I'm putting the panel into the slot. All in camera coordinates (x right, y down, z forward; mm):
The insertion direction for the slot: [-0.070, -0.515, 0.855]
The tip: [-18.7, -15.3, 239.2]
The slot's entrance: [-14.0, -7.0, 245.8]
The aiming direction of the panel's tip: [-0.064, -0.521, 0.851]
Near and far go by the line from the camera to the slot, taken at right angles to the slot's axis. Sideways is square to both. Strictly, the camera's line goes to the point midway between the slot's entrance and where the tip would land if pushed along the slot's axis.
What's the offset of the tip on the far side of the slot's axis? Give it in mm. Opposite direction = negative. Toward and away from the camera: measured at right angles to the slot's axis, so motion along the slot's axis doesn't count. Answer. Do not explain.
-10.5

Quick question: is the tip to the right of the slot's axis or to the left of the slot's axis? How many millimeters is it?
Left, 4.9 mm

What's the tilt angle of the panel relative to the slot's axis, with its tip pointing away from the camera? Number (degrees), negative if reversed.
0
